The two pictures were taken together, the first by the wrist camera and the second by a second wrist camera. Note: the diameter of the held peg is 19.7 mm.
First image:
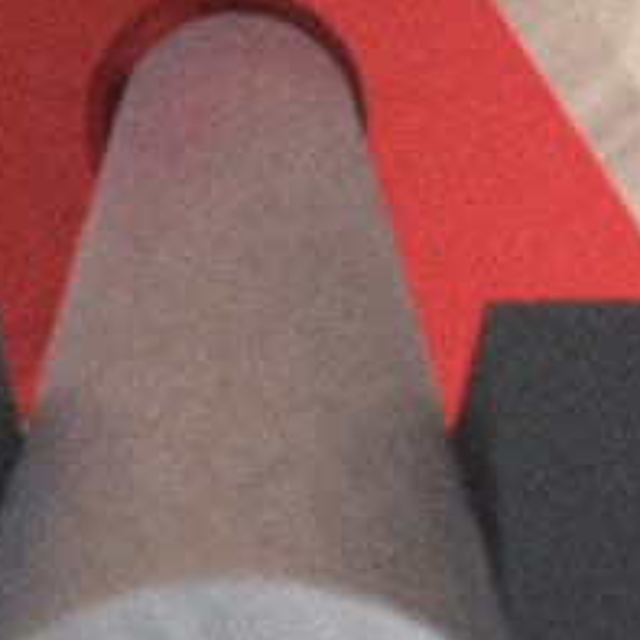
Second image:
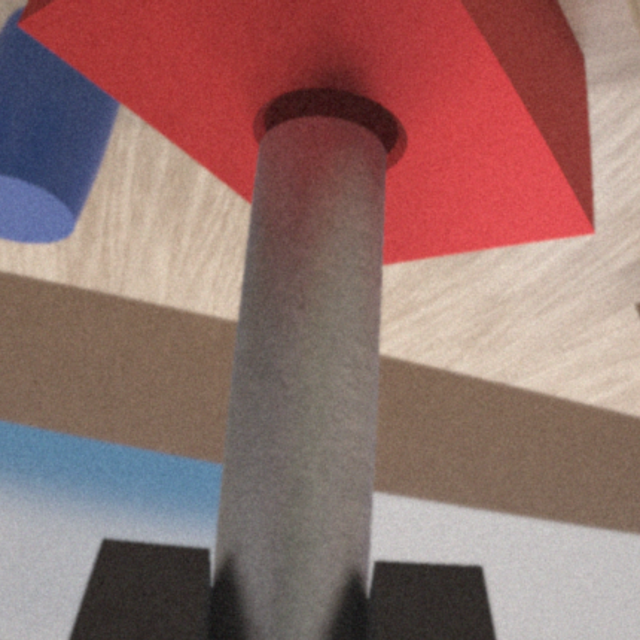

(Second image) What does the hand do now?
Swing the held peg's back end 3° left, pivoting on its tip. Shift the held peg 1 mm right. Then slide it straight in.
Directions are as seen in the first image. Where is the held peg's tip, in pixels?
(237, 129)
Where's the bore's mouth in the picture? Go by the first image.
(226, 123)
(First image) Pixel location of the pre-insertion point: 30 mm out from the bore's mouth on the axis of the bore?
(248, 213)
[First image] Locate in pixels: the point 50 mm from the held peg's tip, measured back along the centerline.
(237, 337)
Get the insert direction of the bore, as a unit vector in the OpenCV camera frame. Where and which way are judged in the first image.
[-0.06, -0.29, 0.95]
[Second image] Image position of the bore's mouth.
(329, 137)
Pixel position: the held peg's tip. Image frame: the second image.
(322, 155)
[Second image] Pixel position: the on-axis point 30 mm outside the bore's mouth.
(304, 311)
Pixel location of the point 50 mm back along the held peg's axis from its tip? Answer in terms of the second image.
(297, 477)
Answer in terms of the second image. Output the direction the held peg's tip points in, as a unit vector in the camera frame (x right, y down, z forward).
[0.06, -0.95, 0.30]
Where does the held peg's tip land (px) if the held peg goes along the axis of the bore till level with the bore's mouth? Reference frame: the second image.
(325, 137)
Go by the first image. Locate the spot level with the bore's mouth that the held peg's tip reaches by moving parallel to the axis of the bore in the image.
(234, 121)
